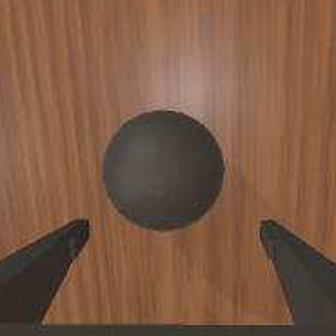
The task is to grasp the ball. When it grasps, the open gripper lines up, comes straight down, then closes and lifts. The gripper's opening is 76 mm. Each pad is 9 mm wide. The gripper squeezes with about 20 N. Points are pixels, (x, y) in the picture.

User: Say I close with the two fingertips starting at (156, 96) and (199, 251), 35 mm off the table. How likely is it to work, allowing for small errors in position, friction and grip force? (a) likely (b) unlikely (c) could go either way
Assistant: a
